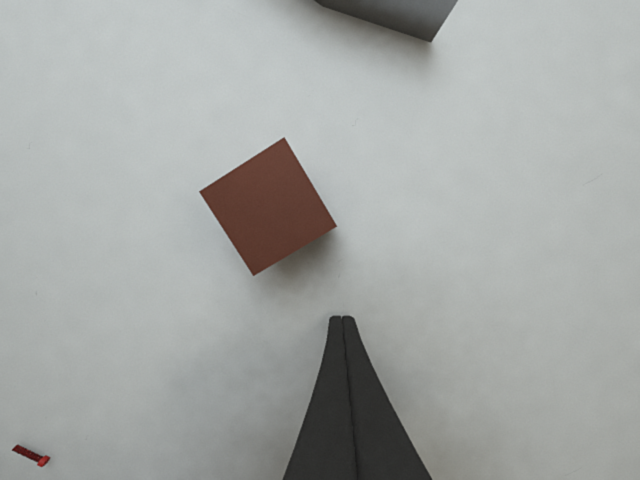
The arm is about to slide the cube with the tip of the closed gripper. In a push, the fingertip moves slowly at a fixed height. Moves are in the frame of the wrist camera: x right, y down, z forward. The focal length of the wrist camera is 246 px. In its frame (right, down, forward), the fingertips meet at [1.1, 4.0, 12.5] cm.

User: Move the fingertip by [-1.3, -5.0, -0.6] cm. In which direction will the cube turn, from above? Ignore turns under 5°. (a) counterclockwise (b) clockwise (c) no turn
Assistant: a

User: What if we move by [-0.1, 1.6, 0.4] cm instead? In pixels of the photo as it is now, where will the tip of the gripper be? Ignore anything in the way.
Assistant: [339, 345]
